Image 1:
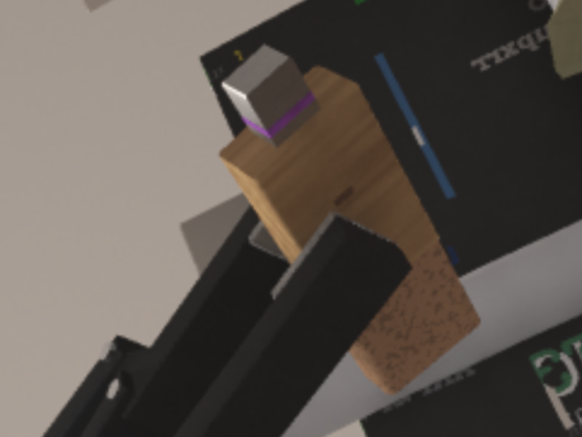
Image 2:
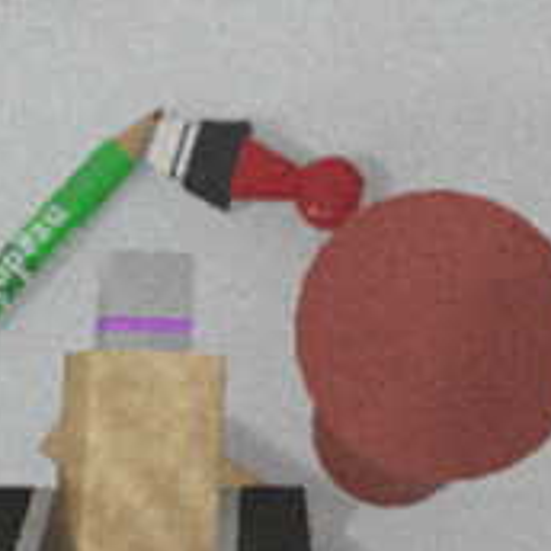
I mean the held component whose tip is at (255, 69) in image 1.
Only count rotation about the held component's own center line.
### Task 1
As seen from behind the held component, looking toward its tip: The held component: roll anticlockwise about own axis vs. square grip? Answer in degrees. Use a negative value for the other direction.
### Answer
-15

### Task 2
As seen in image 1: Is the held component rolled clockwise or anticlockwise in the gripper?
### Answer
Anticlockwise

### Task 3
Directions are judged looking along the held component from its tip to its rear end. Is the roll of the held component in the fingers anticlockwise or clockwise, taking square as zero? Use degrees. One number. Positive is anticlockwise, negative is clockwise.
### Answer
15
